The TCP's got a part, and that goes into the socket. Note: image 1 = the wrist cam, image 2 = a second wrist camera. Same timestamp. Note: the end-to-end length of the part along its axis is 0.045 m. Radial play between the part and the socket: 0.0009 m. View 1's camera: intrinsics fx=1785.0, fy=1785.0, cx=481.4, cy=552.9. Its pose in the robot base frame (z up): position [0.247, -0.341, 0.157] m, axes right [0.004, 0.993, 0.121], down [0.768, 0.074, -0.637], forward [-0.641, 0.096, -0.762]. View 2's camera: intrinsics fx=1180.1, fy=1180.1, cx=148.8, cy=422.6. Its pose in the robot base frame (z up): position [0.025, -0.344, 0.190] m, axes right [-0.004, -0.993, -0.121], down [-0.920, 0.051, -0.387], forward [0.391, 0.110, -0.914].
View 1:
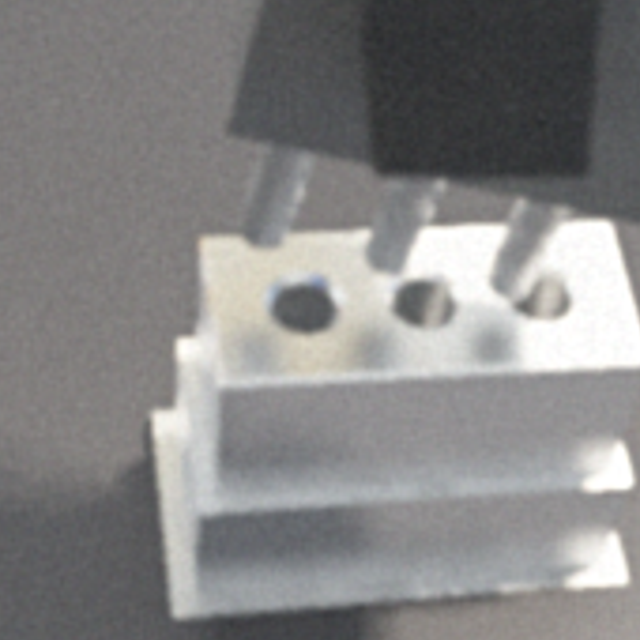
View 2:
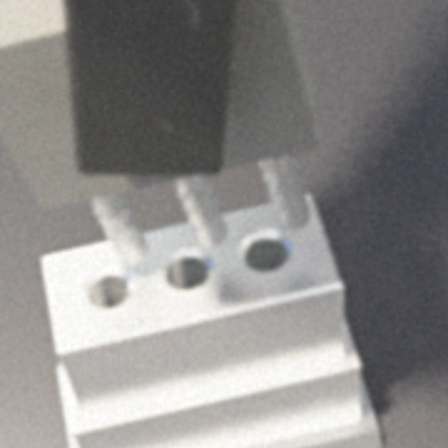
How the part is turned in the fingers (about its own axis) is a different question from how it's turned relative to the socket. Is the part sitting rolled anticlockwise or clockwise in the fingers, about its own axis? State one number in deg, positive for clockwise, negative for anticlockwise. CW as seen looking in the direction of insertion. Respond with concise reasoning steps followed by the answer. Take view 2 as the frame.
Across its tip, its midline runs from (119, 253) to (309, 214)
Square in the fingers, that would run from (119, 253) to (309, 214)
So it's rolled about 0°
Answer: 0
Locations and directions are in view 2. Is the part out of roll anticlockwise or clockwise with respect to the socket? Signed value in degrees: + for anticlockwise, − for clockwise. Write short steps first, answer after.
Across its tip, its midline runs from (119, 253) to (309, 214)
Matched to the socket, that would run from (120, 266) to (307, 201)
So it's rolled about 10° clockwise
Answer: -10
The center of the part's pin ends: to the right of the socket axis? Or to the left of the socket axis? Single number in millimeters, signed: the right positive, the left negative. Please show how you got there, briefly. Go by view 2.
Tip at (212, 234), socket at (187, 270)
Gap along the axis ≈ 6.5 mm
Pushed straight in, it lands at (216, 262)
Its miss has a component of 30.7 px to the right
Scale that way ≈ 6.75 px/mm
Offset = 30.7 / 6.75 = 4.5 mm
Answer: +4.5
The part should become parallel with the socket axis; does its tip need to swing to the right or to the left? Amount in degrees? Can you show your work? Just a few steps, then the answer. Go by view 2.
Tip at (212, 234)
10 mm back along its center line: (193, 187)
If it were straight, that would be at (205, 187)
The difference has a component of 11.2 px to the left
At about 7.33 px/mm, that's 11.2 / 7.33 = 1.5 mm
Its back end leans asin(1.5 / 10) = 9° that way, so its tip points to the right
Answer: left, 9°
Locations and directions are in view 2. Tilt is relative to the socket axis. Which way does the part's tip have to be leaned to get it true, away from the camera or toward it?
Away
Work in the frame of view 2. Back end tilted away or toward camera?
away
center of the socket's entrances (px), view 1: (425, 298)
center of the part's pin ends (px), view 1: (386, 256)
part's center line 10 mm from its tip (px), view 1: (415, 188)
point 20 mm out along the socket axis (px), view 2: (169, 177)
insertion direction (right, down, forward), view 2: [0.15, 0.51, 0.85]
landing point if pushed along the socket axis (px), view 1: (380, 300)
